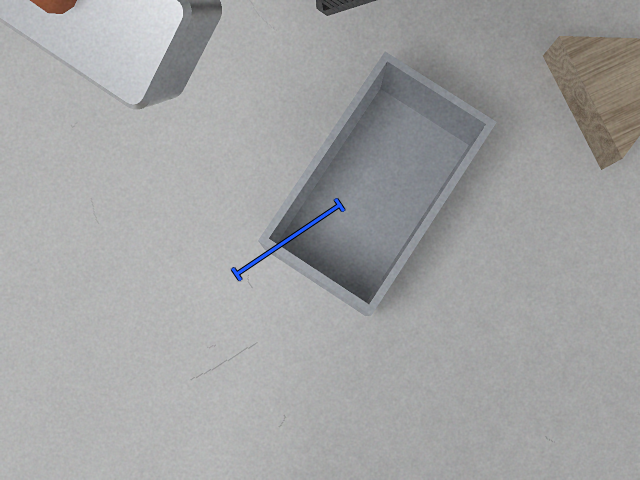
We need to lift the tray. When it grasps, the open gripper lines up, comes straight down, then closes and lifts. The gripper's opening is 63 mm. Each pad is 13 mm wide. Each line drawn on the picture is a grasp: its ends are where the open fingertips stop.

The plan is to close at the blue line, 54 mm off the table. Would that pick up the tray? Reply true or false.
false
